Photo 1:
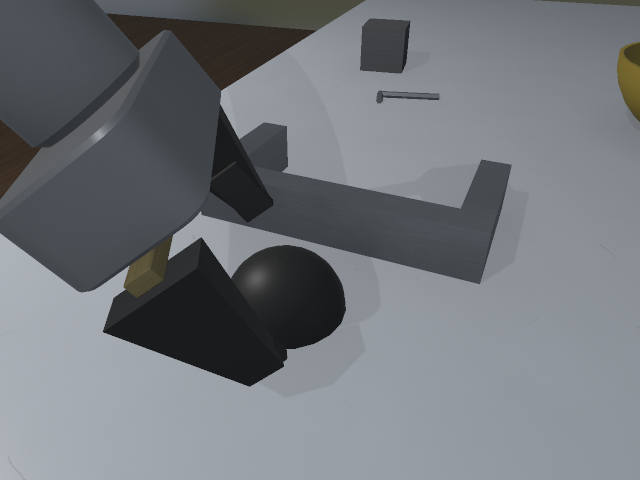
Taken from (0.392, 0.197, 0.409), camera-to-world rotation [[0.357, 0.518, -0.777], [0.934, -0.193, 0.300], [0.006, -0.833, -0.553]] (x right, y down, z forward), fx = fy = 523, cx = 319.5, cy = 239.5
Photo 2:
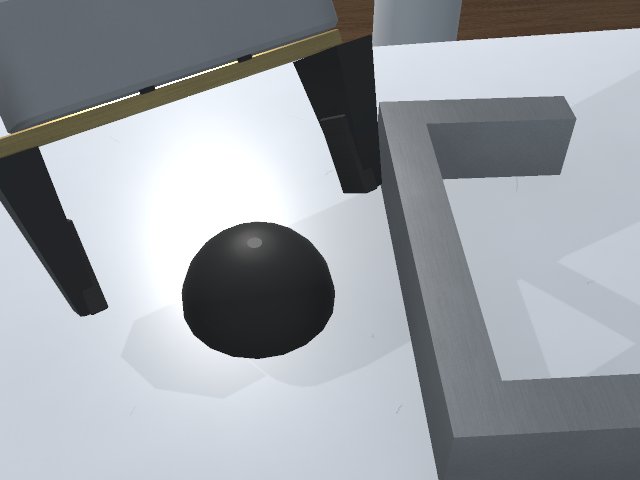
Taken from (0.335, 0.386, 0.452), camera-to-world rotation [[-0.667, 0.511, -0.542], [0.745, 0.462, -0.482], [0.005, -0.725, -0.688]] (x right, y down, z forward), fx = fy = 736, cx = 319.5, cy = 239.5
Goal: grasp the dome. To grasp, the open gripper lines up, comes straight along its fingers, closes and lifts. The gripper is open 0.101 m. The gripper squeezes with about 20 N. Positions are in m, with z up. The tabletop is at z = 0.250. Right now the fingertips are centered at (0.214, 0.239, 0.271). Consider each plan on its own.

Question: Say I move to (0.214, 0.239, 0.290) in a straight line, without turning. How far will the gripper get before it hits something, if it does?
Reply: All the way

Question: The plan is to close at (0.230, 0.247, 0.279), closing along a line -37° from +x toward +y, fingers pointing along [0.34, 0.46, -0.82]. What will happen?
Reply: It slips out of the fingers as they lift.

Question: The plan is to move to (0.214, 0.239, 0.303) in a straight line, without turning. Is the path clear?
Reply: Yes.
